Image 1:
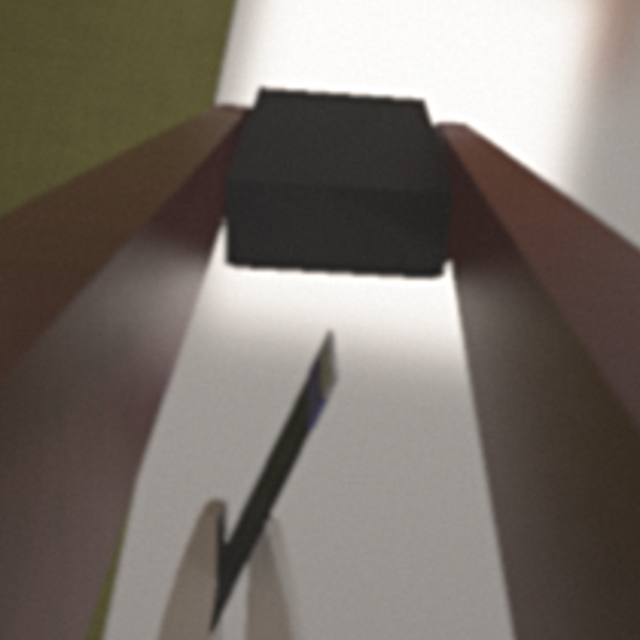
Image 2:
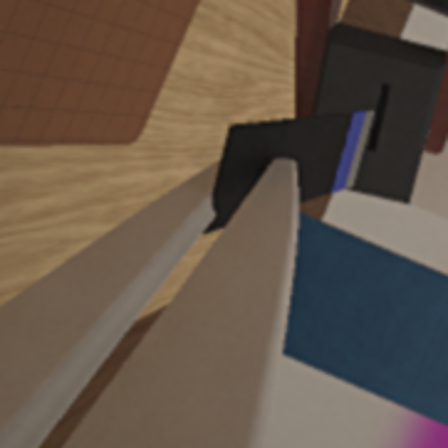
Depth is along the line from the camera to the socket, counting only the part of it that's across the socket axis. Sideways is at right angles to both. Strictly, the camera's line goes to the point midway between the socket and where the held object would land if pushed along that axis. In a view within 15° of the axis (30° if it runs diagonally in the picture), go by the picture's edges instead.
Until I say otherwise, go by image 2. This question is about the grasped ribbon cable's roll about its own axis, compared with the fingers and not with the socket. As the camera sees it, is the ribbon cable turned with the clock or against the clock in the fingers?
with
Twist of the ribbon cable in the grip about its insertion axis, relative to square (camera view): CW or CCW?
CW
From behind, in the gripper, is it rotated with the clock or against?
with
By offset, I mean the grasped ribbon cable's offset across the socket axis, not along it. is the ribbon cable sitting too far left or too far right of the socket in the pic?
too far left
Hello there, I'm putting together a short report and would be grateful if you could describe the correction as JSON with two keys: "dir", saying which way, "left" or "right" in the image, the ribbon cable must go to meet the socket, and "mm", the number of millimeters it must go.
{"dir": "right", "mm": 1.0}
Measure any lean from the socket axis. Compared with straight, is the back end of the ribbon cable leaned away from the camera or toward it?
Toward the camera
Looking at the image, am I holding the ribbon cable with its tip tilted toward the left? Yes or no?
No
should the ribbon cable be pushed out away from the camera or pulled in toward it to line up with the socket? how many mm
pushed out away from the camera, 1.5 mm
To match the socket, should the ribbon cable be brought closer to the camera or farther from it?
Farther
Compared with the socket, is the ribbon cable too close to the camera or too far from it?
Too close
